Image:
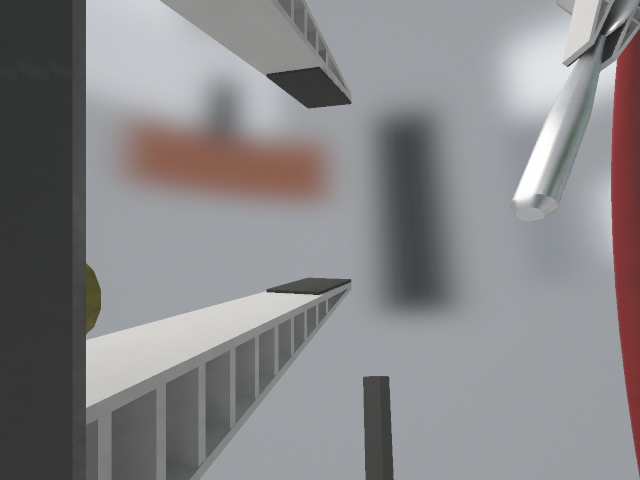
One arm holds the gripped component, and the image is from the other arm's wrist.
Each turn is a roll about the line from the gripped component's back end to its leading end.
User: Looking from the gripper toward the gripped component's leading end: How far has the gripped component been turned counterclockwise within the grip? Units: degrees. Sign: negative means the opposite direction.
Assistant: +15
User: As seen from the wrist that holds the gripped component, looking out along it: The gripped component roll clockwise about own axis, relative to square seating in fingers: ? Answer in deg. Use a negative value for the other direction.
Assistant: -15
